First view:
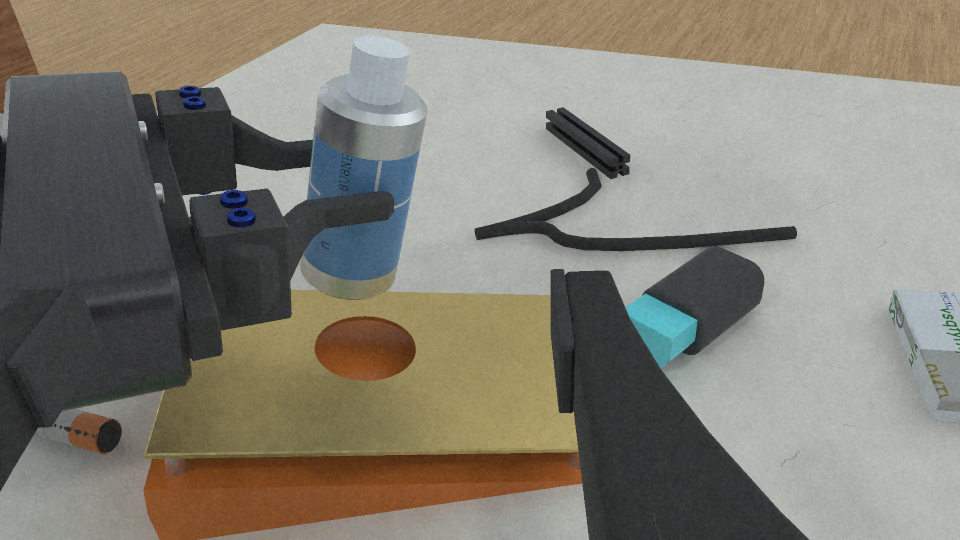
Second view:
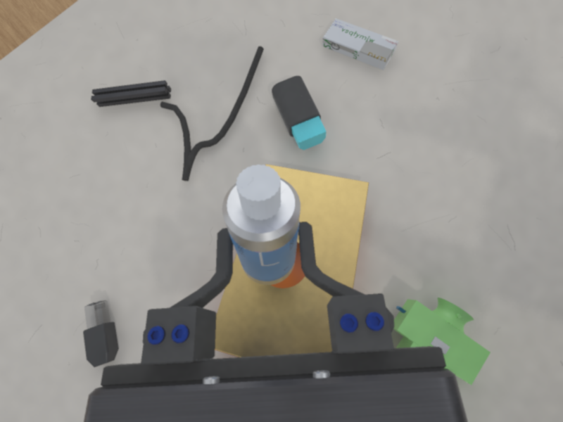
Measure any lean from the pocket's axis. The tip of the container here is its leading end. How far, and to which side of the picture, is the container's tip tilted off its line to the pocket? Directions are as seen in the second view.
4° to the left
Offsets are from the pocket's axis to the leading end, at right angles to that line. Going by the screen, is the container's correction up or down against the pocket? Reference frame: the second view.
The correction is up on the screen.
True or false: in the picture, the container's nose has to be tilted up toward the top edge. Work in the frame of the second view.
True
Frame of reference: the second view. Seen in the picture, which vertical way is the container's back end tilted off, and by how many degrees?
Up, 5°
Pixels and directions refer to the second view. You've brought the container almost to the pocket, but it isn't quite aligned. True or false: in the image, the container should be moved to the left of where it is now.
False
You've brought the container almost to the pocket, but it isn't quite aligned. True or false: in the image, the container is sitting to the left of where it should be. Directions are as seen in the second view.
True
